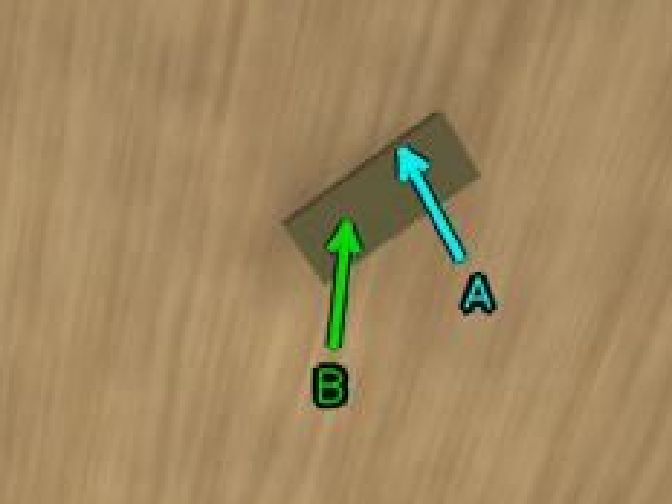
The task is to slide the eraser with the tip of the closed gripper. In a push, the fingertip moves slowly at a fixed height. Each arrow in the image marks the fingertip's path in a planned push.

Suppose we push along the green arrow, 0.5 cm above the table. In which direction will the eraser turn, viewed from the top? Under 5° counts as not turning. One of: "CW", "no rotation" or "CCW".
CW
